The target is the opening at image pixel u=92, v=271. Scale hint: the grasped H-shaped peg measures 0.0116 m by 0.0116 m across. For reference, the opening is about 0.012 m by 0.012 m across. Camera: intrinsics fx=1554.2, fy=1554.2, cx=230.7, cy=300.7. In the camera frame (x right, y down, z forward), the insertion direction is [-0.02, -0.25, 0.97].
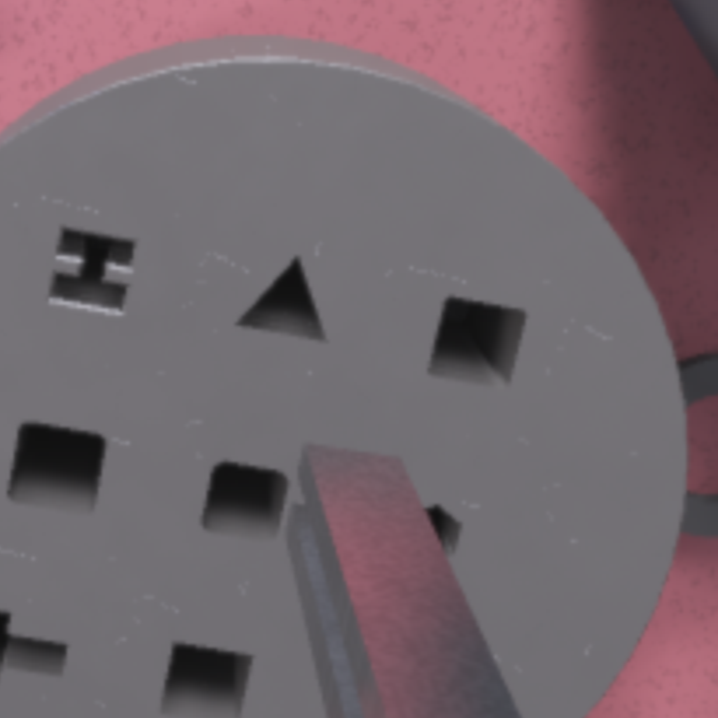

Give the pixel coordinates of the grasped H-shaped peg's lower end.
(341, 494)
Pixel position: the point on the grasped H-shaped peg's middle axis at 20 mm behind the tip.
(366, 566)
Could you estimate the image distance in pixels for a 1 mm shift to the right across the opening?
6.1
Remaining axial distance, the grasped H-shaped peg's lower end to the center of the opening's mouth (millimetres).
Can't tell exactly from nearly end-on: roughly 69 to 95 mm. A look from the side would help.
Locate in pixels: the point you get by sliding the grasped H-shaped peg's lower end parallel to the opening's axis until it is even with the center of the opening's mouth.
(298, 319)
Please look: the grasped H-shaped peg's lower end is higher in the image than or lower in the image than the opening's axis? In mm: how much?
8.5 mm lower
